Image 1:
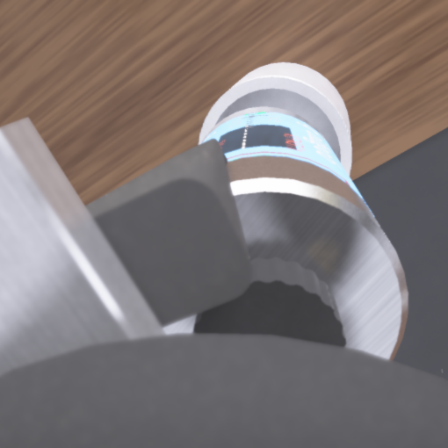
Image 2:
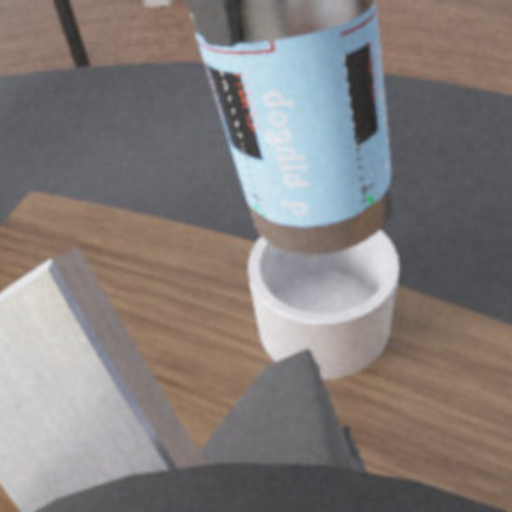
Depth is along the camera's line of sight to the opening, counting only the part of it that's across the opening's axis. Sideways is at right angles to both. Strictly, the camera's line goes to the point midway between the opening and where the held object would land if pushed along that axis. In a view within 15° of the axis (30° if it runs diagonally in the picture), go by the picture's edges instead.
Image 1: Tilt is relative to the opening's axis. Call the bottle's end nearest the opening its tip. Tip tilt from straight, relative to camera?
6° away from the camera.
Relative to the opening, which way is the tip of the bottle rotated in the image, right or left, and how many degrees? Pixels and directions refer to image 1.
Left, 6 degrees
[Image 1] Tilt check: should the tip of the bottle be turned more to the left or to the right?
right
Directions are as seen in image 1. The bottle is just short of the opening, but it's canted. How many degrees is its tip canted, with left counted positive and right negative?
+6°
